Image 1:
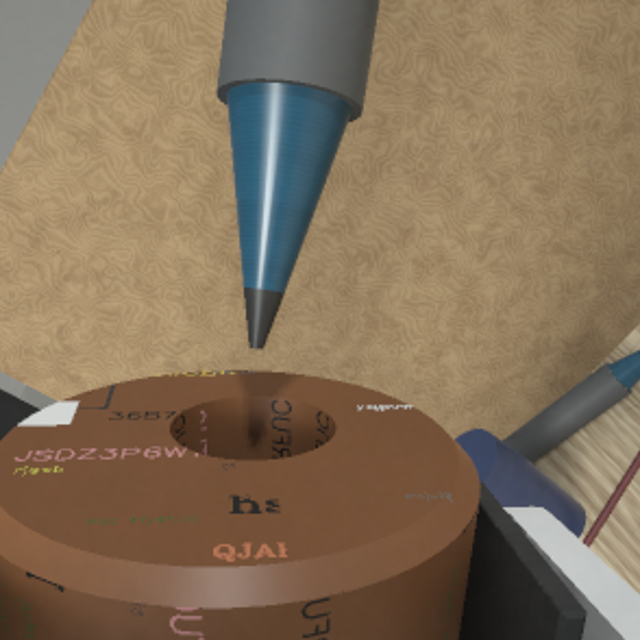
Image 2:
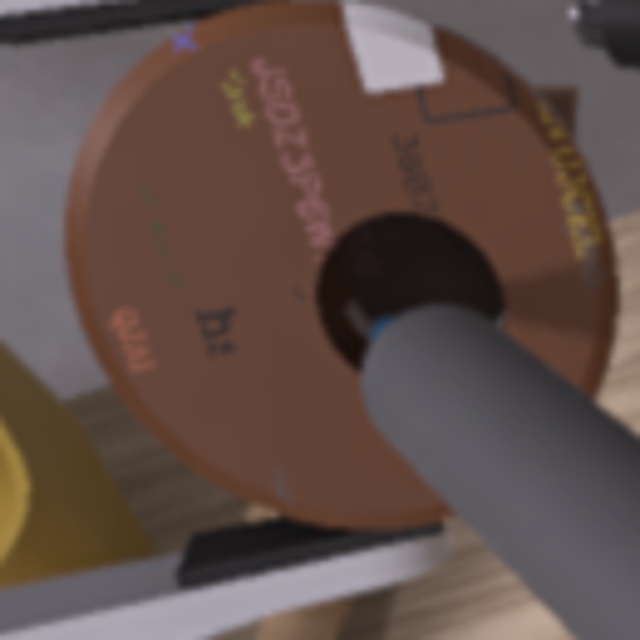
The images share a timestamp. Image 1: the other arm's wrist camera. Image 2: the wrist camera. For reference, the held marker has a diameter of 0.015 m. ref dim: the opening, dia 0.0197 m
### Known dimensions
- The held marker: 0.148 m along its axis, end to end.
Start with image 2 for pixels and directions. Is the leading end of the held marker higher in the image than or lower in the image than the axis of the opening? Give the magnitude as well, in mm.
0.7 mm lower

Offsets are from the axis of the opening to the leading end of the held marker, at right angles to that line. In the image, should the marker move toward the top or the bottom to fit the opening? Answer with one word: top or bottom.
top

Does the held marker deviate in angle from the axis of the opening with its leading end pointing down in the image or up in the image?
Up

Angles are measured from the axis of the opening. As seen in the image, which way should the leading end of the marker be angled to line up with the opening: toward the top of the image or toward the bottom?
bottom

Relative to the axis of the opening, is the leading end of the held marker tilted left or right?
Left

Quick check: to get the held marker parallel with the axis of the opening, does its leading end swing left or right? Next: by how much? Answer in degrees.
17.2° right

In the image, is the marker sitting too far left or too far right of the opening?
Left
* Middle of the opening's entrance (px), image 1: (252, 425)
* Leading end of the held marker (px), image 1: (256, 348)
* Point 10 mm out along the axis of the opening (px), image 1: (252, 342)
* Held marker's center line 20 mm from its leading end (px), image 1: (282, 152)
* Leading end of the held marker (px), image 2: (378, 324)
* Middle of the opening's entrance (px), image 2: (412, 304)
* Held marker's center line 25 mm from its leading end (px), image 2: (446, 385)
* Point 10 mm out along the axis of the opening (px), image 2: (406, 316)
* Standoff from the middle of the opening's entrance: 10.1 mm
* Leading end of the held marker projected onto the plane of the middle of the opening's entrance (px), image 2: (386, 312)
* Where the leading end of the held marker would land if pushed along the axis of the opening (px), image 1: (256, 435)

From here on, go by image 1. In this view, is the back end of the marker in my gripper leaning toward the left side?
No

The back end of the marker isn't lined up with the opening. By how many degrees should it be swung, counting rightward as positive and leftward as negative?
-8.1°
